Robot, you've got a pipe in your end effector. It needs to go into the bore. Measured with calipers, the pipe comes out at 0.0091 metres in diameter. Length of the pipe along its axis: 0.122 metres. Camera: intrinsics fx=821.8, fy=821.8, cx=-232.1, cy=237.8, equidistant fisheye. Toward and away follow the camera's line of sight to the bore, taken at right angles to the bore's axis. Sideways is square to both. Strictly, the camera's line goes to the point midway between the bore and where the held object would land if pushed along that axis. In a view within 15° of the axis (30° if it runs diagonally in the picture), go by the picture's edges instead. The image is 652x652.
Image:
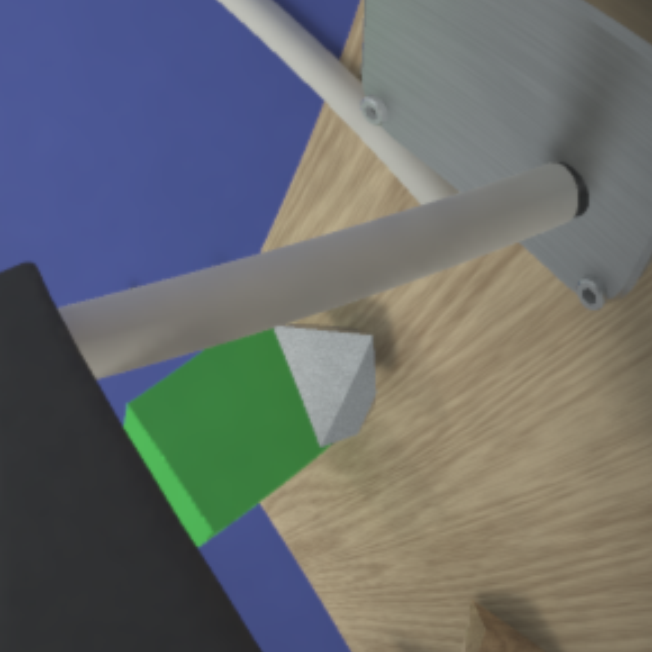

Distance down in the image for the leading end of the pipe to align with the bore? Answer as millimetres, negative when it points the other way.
0.6

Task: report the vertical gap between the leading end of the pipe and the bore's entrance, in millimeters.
1.6 mm

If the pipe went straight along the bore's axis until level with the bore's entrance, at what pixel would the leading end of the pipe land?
x=562, y=187

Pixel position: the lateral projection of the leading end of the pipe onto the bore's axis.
x=560, y=195

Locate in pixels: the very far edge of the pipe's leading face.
x=542, y=208

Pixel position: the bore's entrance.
x=565, y=189

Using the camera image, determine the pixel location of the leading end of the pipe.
x=557, y=193

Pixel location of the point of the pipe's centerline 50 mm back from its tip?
x=311, y=277

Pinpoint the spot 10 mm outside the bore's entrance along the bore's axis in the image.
x=533, y=225

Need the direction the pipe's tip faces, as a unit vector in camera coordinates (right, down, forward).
[0.97, -0.23, -0.10]

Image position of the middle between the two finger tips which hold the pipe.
x=34, y=337
